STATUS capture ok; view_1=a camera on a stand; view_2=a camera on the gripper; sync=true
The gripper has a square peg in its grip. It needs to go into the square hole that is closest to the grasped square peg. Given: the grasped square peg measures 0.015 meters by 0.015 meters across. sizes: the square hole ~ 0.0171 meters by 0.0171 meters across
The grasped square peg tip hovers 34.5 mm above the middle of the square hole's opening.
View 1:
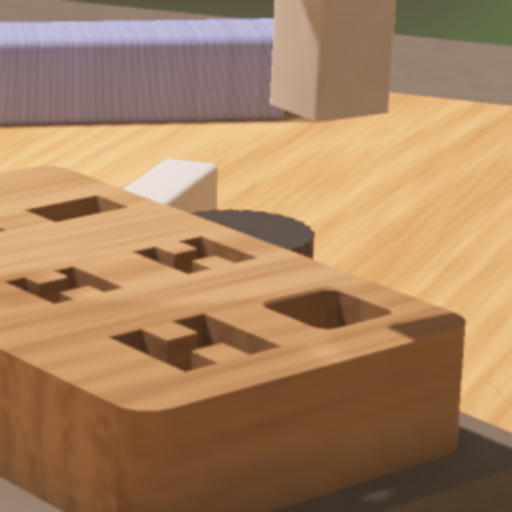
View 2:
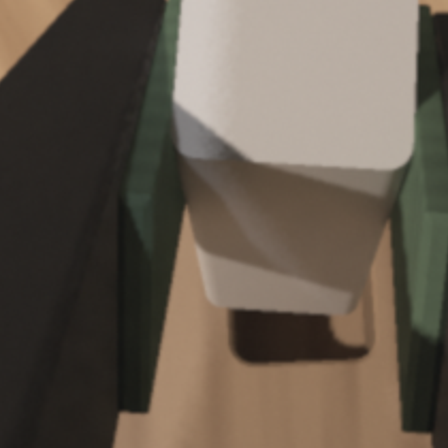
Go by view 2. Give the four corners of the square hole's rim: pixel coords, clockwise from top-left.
(227, 222), (367, 216), (377, 358), (233, 364)
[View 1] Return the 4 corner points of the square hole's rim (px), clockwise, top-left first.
(258, 303), (332, 285), (399, 310), (325, 330)
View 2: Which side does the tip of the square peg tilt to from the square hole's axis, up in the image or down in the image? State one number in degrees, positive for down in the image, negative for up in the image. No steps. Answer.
0.8
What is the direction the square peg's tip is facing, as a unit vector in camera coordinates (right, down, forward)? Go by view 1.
[-0.02, 0.92, 0.38]
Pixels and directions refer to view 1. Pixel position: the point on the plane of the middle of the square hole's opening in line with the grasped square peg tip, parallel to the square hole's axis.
(320, 304)
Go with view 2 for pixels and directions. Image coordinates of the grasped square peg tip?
(285, 235)
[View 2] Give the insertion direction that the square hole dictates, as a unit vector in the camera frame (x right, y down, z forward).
[0.03, 0.29, 0.96]
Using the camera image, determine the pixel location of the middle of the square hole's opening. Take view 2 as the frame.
(301, 289)
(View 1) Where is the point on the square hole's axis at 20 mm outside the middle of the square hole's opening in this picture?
(333, 194)
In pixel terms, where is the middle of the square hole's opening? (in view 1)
(328, 307)
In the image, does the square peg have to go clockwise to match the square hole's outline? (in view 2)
No.
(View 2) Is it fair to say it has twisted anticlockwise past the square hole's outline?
No
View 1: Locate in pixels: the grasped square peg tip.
(328, 107)
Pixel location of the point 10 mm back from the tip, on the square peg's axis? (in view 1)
(332, 47)
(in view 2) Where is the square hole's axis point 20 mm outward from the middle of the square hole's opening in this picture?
(304, 260)
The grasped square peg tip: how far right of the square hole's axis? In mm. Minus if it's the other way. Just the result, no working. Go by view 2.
-2
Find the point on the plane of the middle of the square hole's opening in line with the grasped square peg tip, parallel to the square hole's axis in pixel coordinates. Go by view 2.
(283, 290)
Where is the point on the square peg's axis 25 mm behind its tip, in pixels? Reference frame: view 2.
(289, 173)
